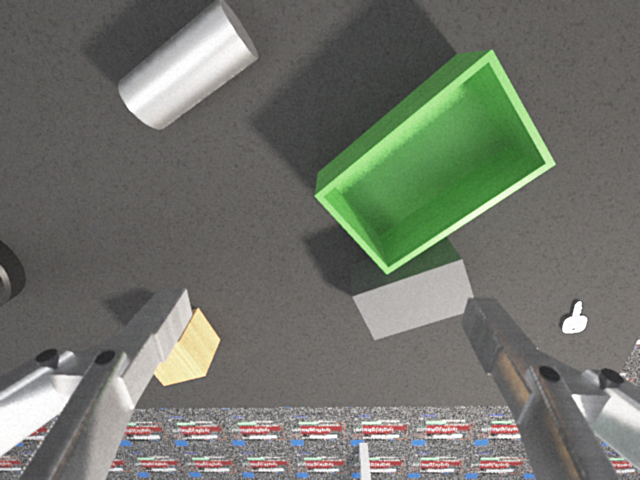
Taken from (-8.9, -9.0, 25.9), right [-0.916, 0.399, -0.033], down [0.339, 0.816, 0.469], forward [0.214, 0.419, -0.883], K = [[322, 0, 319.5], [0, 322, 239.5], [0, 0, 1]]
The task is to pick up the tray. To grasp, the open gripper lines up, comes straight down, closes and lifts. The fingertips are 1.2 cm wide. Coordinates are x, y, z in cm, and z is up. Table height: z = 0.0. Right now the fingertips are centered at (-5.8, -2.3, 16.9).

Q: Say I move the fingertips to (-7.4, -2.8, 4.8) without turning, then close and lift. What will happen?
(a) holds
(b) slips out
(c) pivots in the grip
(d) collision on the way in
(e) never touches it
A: a

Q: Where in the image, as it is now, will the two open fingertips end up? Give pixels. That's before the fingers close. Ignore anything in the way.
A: (275, 173) and (420, 177)

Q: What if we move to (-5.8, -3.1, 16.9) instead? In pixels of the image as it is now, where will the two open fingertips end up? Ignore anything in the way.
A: (176, 284) and (458, 293)

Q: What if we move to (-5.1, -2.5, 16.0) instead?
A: (180, 289) and (435, 297)

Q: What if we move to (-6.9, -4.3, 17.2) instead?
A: (178, 251) and (488, 260)

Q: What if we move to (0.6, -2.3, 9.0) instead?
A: (153, 250) and (310, 255)
